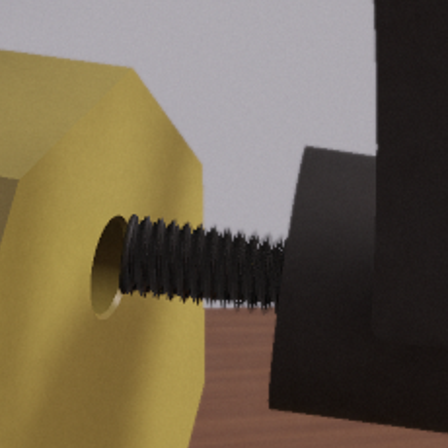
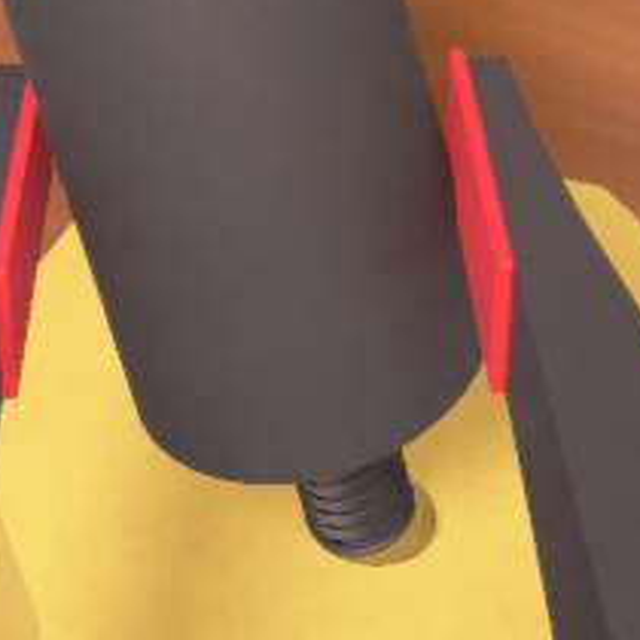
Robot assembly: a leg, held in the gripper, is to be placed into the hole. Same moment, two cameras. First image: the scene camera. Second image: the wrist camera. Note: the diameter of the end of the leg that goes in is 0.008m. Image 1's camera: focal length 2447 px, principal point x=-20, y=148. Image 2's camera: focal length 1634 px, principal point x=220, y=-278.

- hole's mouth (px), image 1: x=110, y=267
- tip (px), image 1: x=125, y=253
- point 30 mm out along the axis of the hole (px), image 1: x=419, y=321
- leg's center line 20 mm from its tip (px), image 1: x=336, y=284
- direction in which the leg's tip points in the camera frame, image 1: [-0.98, -0.13, 0.18]
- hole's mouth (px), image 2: x=372, y=509
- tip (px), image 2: x=362, y=514
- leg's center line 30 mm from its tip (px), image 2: x=255, y=161
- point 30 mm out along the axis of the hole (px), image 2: x=375, y=149
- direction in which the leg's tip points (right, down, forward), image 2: [0.26, 0.91, 0.31]
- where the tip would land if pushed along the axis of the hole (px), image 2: x=362, y=525
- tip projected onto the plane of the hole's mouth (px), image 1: x=115, y=251
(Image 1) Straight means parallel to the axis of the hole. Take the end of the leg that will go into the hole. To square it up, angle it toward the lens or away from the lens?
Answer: Away from the lens
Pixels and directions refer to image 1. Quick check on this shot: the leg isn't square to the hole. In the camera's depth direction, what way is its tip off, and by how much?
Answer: Toward the camera, 14°
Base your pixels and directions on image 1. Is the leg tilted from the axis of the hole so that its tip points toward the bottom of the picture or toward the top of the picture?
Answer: down
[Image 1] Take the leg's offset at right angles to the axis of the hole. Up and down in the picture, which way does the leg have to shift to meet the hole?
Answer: Down
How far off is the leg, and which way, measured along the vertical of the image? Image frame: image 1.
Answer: 1.5 mm toward the top
